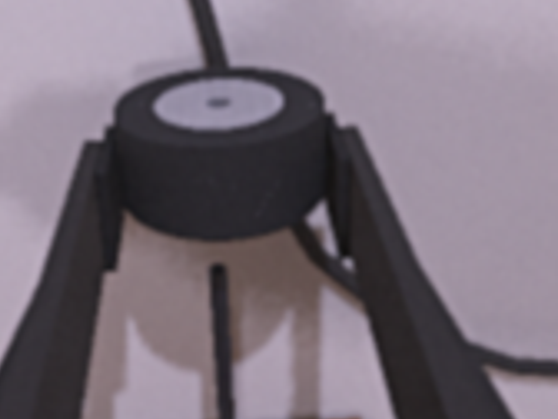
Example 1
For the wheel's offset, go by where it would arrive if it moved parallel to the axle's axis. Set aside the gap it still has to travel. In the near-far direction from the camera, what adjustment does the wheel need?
Move it nearer the camera.
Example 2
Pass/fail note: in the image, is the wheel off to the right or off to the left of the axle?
Off to the right
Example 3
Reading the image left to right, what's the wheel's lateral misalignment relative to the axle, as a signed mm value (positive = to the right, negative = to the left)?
+2.0 mm
